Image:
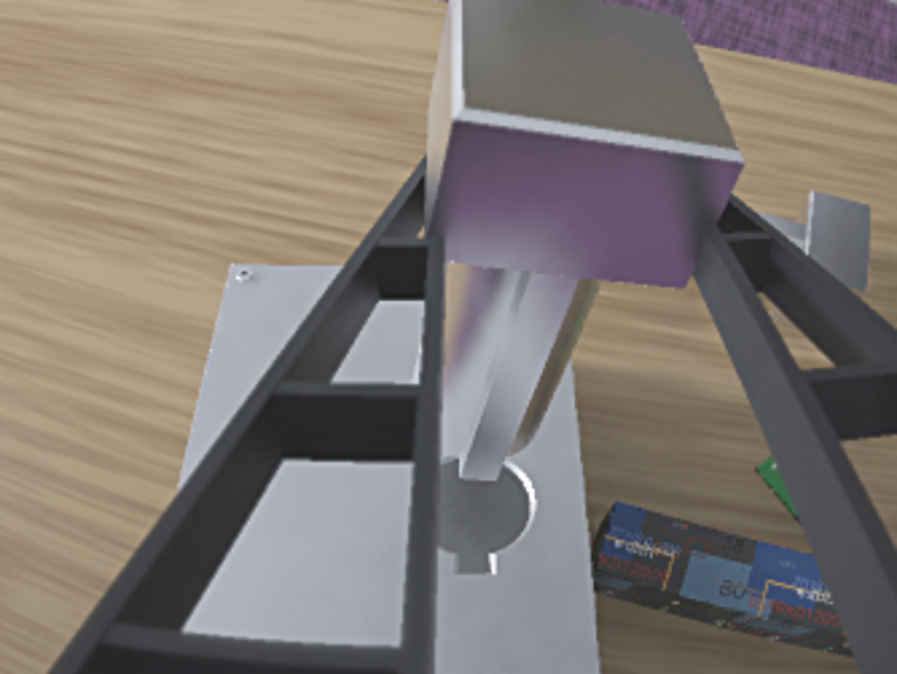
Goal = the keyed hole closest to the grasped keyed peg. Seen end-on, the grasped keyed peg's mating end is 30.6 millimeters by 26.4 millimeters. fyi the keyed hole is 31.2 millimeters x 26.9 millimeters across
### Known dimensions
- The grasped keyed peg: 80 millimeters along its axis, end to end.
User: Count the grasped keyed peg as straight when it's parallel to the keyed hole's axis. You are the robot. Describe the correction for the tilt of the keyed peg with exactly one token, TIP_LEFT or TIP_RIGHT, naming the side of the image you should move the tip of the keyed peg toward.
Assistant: TIP_RIGHT
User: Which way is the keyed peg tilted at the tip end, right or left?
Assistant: Left
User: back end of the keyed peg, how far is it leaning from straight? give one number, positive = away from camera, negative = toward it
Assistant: +2°
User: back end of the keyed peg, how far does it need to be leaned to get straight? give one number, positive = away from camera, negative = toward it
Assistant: -2°
